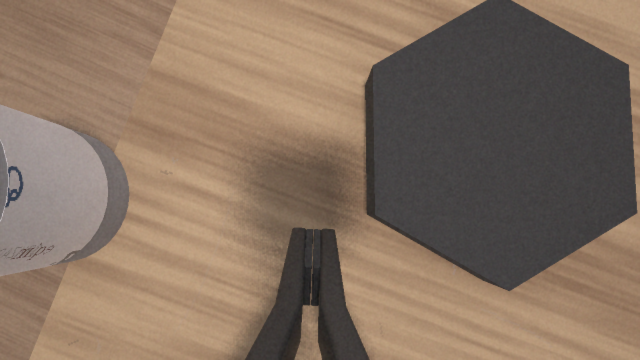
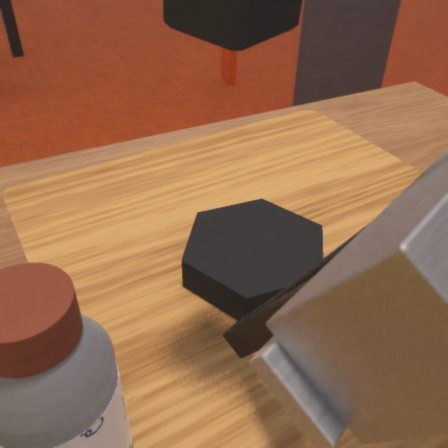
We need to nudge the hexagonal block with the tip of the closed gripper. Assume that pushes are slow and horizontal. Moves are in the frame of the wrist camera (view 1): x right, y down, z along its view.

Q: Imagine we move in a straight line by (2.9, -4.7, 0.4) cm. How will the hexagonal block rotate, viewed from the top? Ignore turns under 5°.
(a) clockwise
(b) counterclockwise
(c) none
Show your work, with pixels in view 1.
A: The push goes from (312, 247) to (409, 86).
In view 1, it goes mostly up.
The center of mass is at (490, 143). Projected to the push's height, it's at (495, 141).
The push's line passes left of the center of mass.
Pushing up, left of the center of mass, turns it clockwise.
Answer: a

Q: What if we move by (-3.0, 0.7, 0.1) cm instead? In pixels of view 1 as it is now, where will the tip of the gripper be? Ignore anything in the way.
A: (210, 272)

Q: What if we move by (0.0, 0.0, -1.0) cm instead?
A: (312, 253)
